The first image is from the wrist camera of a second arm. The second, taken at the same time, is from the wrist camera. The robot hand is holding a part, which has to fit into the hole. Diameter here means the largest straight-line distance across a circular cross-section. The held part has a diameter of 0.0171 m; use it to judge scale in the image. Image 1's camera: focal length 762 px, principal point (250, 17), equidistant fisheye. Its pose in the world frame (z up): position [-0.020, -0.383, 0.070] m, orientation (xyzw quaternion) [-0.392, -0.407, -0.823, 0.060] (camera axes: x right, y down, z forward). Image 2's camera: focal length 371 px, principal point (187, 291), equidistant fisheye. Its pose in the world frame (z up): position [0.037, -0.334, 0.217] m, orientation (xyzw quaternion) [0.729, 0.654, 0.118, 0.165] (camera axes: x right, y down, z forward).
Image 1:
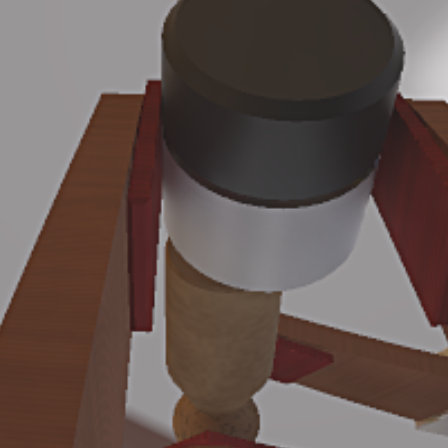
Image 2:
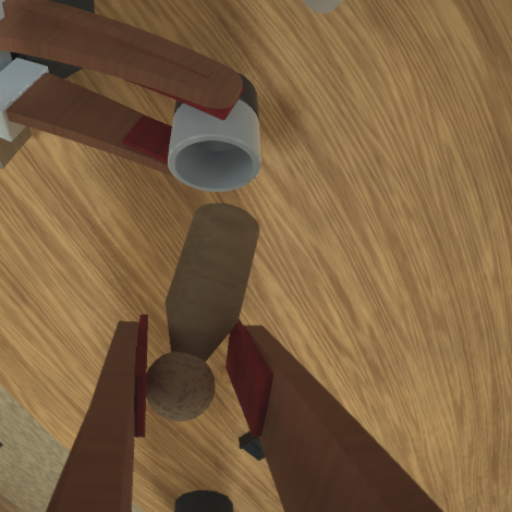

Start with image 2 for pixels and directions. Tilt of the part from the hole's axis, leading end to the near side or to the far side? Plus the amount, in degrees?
Far side, 2°
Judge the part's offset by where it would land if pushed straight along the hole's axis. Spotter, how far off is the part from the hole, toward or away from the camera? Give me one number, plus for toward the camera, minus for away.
-4.7 mm
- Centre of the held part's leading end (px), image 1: (225, 248)
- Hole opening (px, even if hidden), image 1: (262, 211)
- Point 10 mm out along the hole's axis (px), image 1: (256, 259)
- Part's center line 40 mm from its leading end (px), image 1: (216, 415)
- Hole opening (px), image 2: (213, 166)
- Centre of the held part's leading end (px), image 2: (227, 222)
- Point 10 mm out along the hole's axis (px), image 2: (212, 198)
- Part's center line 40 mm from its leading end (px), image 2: (182, 377)
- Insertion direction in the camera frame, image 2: [0.08, -0.95, 0.32]
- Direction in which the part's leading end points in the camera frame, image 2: [0.28, -0.90, 0.33]
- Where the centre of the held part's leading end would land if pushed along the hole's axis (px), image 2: (228, 177)
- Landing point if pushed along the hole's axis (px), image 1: (230, 182)
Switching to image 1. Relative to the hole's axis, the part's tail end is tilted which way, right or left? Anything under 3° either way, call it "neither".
neither
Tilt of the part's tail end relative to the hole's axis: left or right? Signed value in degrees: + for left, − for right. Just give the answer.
-1
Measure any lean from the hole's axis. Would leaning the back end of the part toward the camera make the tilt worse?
Yes
